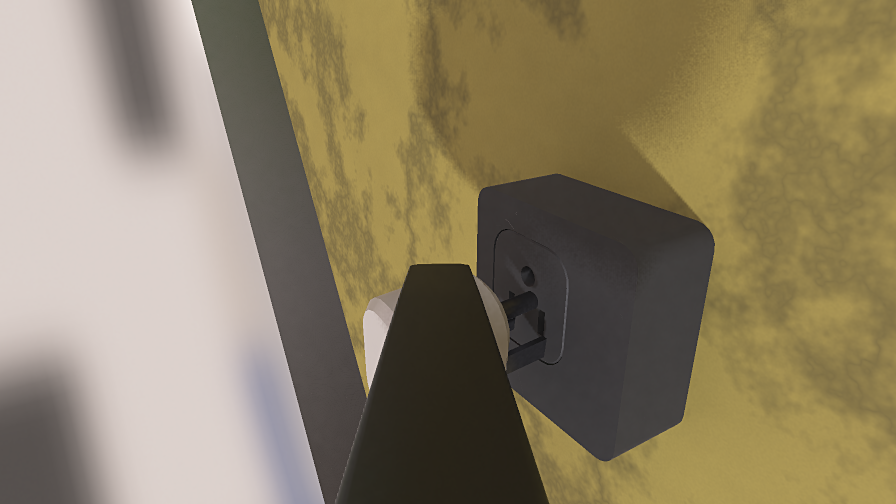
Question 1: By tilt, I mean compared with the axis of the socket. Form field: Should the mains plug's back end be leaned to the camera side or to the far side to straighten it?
The back end should be leaned 2° to the camera side.

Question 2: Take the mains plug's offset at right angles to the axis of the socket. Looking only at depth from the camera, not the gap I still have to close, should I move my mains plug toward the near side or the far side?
Toward the far side.

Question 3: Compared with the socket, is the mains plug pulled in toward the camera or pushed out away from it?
Pulled in

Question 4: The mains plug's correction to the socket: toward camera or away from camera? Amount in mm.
Away from camera, 3.0 mm.

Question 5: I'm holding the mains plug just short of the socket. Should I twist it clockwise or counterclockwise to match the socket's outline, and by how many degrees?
Counterclockwise, 10 degrees.

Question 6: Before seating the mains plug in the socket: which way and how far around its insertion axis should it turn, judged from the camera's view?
counterclockwise 10°

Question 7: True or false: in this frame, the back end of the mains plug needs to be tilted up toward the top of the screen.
True

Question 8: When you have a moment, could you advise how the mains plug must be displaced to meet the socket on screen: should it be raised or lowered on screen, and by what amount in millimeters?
Raised, 5.5 mm
